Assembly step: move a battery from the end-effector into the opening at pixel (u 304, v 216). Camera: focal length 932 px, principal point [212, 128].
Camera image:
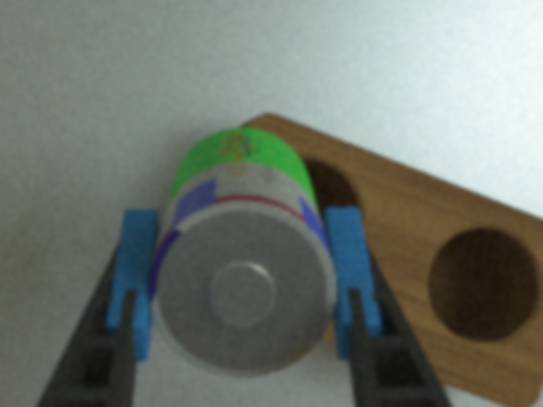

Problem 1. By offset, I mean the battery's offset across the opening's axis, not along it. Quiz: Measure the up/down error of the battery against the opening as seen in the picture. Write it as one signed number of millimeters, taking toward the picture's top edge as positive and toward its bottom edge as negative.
+6.6 mm
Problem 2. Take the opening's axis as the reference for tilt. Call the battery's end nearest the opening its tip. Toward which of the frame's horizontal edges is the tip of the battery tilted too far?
Toward the top edge
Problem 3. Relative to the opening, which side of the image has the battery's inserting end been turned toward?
Right
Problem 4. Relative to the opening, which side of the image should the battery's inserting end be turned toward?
Left
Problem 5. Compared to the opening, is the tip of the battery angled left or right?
Right.
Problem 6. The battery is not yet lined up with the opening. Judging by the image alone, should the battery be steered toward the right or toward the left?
Toward the right
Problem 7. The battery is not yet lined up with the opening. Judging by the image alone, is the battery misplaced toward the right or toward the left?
Toward the left
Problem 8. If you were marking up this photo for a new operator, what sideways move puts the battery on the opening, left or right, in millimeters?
Right, 23.4 mm
